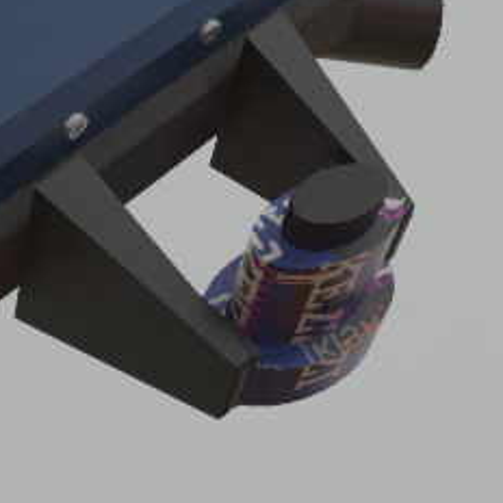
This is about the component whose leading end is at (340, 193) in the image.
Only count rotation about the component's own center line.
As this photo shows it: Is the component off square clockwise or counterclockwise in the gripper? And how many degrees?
Clockwise, 17 deg

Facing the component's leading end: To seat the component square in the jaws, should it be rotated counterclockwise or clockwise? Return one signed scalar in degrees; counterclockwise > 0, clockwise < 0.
17

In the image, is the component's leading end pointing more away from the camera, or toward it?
Toward

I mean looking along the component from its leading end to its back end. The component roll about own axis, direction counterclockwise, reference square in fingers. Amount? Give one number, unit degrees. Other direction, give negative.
-17
